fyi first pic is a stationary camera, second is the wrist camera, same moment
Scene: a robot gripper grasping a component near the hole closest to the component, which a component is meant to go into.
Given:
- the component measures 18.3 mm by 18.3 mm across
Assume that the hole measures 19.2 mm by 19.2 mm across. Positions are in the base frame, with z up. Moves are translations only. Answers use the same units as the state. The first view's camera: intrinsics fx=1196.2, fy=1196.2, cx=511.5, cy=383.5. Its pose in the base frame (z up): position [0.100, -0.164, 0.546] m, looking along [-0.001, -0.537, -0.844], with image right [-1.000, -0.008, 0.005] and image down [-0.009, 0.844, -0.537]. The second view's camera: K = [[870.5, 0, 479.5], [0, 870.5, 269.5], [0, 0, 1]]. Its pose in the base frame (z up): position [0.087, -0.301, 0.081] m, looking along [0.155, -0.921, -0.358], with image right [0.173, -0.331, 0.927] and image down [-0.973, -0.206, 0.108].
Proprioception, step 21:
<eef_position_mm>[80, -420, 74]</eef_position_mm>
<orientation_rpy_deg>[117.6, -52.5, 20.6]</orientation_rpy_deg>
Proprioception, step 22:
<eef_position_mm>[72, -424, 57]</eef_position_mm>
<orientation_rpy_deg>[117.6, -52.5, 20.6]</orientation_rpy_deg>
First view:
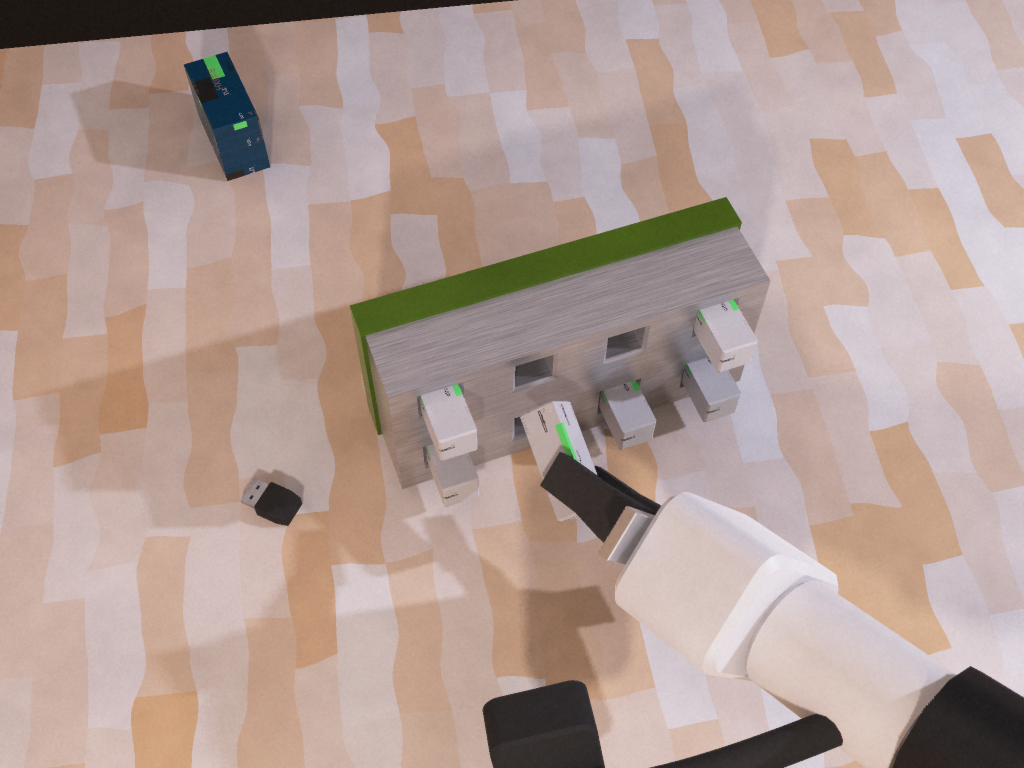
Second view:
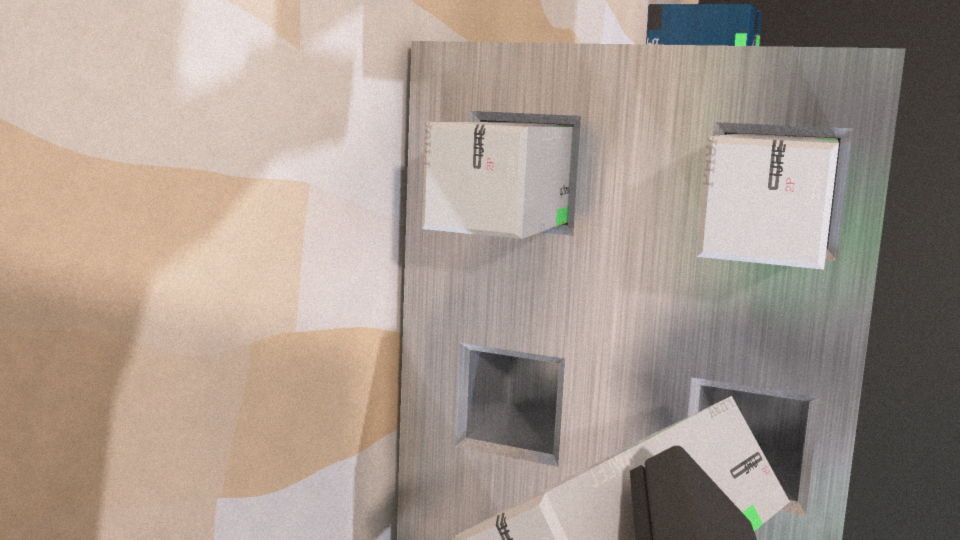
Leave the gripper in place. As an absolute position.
[72, -424, 57]
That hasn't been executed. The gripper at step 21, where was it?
[80, -420, 74]
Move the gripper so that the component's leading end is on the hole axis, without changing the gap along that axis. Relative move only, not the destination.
[-2, -1, 4]
